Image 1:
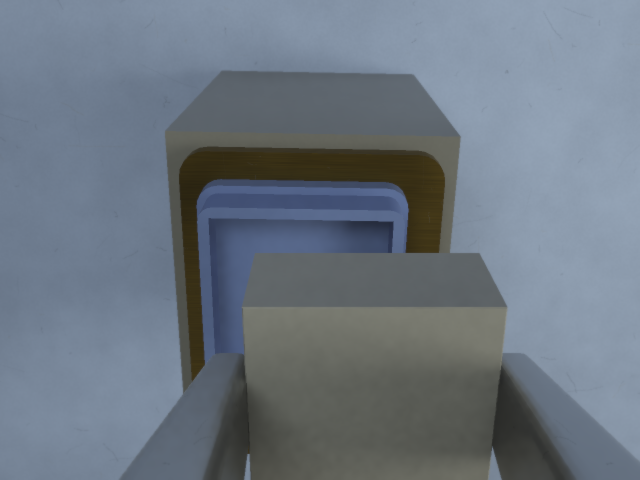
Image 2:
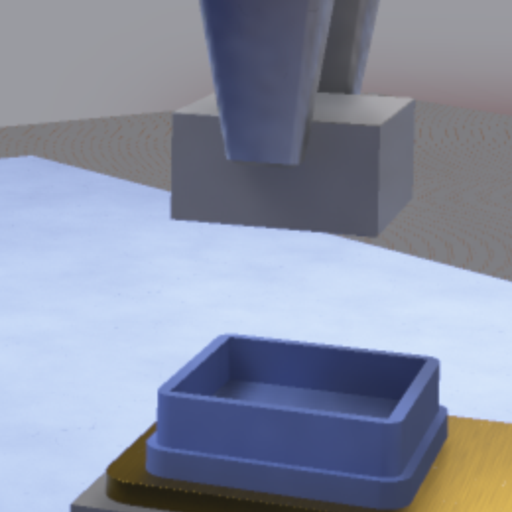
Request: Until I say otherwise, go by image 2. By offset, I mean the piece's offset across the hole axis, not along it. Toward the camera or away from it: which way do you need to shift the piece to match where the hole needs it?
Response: Toward

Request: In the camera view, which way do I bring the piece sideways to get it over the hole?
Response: To the right

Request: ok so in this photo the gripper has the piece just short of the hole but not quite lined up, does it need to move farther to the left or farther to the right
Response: farther to the right

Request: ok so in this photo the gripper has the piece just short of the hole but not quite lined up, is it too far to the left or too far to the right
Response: too far to the left
